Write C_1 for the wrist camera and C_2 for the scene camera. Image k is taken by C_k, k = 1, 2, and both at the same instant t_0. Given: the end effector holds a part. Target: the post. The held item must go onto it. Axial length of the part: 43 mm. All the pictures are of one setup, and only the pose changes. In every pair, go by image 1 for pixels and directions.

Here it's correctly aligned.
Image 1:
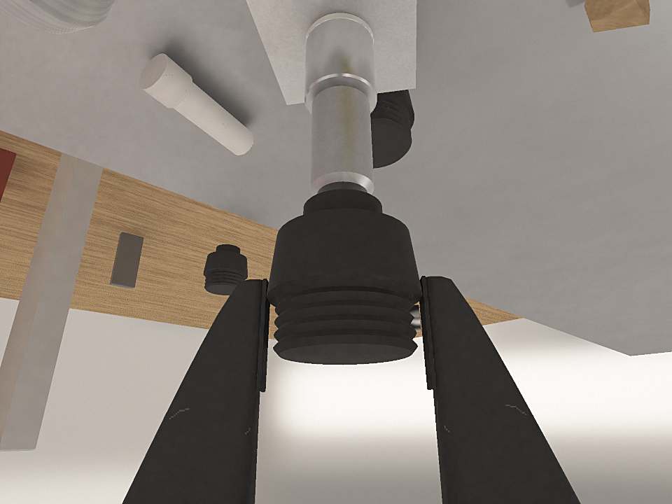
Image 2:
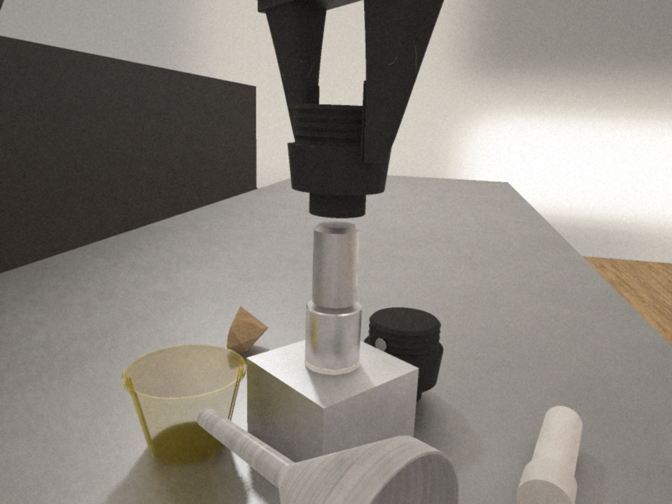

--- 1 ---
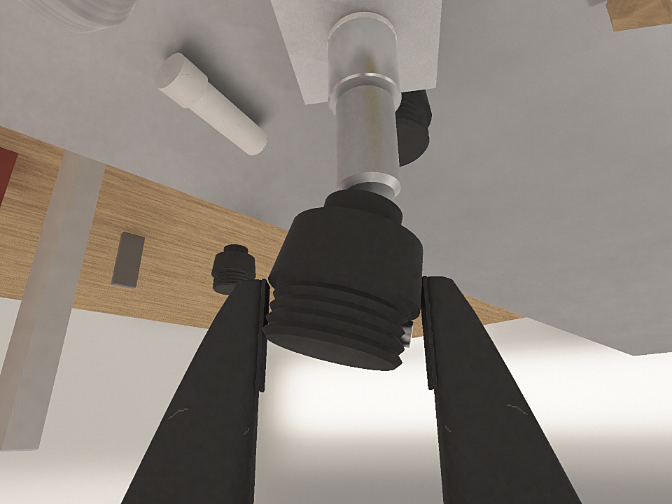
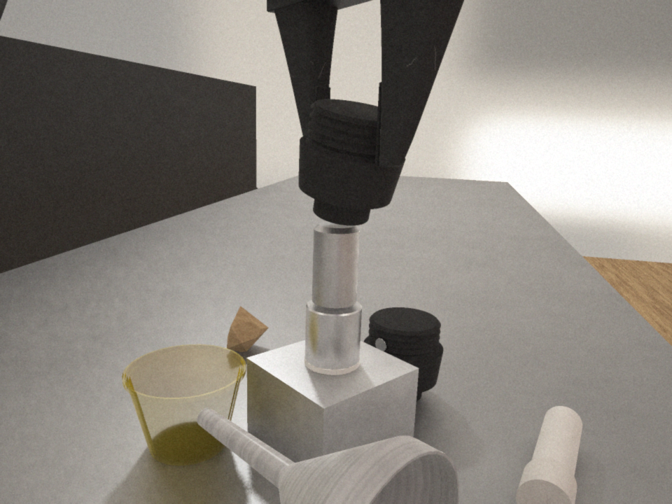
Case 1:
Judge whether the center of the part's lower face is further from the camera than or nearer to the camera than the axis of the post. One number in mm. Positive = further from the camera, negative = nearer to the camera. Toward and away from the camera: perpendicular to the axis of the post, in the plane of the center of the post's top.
0
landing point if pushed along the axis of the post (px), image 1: [363, 196]
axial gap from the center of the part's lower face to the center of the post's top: 5 mm
